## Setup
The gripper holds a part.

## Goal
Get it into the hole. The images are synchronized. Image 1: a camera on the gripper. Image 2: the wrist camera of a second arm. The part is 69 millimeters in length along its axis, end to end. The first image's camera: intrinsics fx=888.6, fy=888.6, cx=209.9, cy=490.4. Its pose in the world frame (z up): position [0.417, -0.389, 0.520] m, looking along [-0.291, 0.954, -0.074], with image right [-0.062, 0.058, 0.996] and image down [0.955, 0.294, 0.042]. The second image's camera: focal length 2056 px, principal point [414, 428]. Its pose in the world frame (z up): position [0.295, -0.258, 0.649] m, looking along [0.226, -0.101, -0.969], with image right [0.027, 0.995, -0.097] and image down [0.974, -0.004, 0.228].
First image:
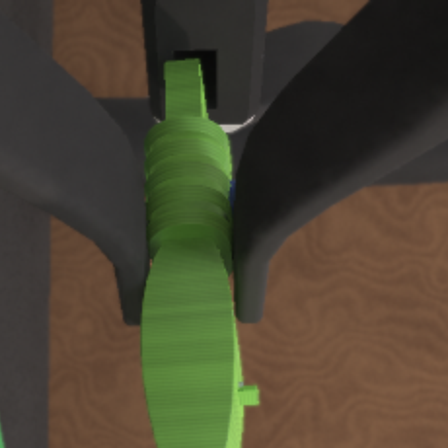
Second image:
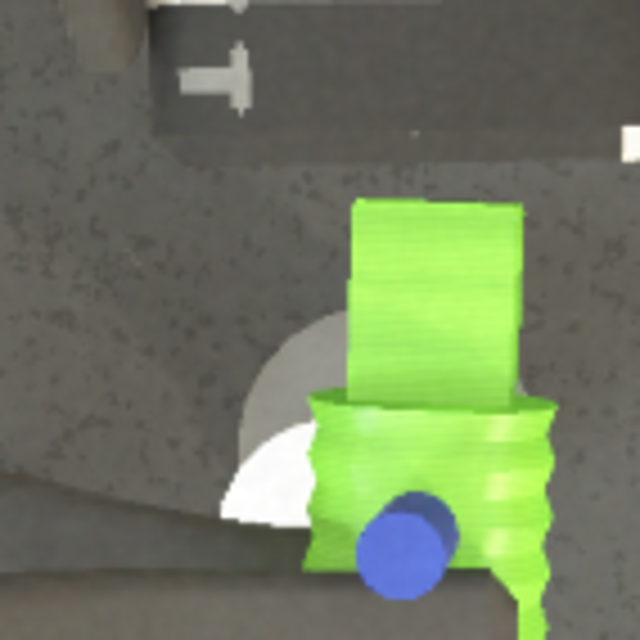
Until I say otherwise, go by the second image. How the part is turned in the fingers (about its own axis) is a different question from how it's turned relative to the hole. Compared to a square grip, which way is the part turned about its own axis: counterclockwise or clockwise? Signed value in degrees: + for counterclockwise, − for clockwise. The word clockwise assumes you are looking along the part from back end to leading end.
6
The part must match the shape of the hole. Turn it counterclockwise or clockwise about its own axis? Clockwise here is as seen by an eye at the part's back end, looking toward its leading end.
clockwise
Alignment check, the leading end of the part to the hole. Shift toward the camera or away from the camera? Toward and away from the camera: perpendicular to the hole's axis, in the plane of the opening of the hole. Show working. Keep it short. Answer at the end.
The second image: leading end at [439, 201], hole at [464, 161]
The first image: leading end at [186, 87], hole at [195, 81]
Let g be the gap along the axis, d the offset away from the second image's camera, and s the offset to the right in the second image
s ≈ -1.8 mm
In the second image it looks 2.8 mm out along the axis: 1.0 g - 0.01 d = 2.8
In the first image it looks -1.5 mm across the axis (right is positive): -1.0 d - 0.03 s = -1.5
Solving: g = 2.8 mm, d = 1.6 mm
Answer: toward
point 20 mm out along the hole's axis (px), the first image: [198, 184]
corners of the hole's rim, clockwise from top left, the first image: [172, 50], [217, 49], [216, 109], [175, 110]
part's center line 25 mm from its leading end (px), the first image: [190, 215]
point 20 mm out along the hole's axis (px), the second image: [468, 441]
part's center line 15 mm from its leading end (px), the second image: [432, 409]
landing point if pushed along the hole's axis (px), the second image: [439, 161]
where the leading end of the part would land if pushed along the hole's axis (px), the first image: [186, 73]
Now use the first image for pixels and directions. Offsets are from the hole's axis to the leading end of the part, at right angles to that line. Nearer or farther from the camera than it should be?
nearer
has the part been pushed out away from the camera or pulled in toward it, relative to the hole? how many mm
pulled in toward the camera, 1.8 mm
